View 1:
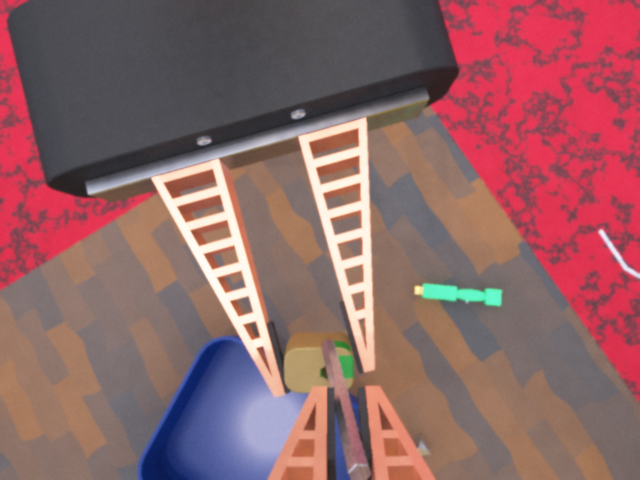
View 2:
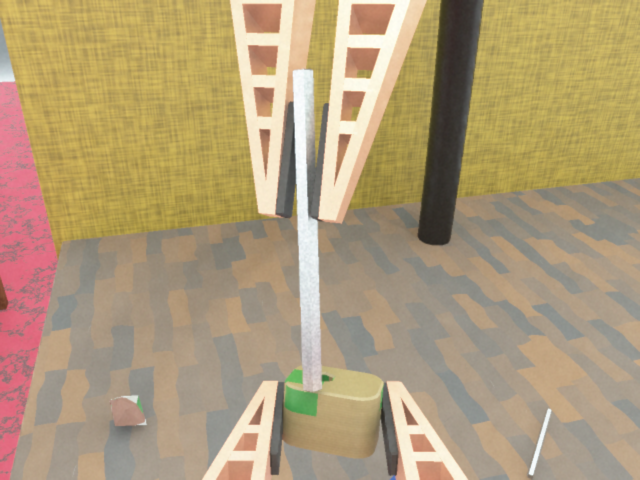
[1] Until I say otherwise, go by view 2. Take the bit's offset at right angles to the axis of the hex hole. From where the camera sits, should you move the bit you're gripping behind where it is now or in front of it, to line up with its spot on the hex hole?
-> Behind
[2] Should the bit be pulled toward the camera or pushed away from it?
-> pushed
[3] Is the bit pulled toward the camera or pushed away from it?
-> pulled
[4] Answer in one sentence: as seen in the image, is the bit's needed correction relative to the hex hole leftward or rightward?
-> Its needed correction is rightward.
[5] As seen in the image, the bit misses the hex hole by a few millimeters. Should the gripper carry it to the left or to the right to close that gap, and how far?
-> To the right, 2.5 mm
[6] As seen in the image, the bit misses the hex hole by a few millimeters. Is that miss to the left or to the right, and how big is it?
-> To the left, 2.5 mm
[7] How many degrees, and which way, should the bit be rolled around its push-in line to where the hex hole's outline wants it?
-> 19° clockwise.
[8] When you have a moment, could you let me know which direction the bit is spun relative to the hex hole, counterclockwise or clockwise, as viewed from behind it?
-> Counterclockwise
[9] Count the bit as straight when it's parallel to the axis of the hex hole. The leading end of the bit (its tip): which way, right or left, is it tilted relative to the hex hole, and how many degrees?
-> Right, 5°
